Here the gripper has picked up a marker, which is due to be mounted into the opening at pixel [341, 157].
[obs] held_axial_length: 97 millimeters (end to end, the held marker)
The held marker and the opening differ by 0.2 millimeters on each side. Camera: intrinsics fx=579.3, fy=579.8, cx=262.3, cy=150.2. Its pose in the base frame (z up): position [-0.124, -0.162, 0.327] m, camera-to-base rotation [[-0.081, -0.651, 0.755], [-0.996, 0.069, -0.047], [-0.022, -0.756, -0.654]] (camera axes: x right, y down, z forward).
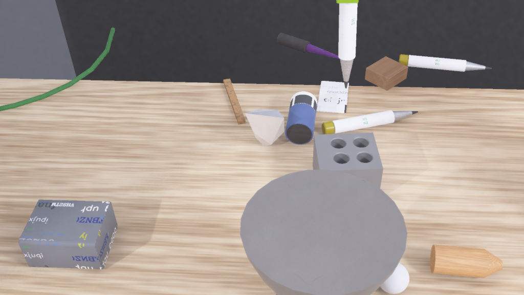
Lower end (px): (345, 88)
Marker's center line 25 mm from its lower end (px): (346, 58)
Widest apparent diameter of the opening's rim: 16 px
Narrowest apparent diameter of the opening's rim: 10 px
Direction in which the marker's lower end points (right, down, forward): [0.06, 0.79, 0.61]
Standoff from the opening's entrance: 61.3 mm
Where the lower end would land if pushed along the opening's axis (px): (340, 149)

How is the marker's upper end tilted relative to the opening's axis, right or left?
Left

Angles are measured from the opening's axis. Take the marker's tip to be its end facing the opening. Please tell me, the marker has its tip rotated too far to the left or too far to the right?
Too far to the right.

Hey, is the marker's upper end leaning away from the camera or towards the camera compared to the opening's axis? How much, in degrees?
2° away

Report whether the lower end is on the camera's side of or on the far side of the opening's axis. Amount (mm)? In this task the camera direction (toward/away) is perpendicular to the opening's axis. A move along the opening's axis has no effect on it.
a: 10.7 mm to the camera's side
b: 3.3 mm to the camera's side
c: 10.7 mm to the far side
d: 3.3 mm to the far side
c

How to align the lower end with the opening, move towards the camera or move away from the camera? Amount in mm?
10.7 mm towards

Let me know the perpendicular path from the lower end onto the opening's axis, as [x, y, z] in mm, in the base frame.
[-10.7, 1.3, 0.0]

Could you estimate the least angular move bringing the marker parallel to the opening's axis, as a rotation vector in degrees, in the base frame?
[2, -3, 0]

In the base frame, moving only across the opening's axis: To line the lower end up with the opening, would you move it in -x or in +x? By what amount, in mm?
10.7 mm -x
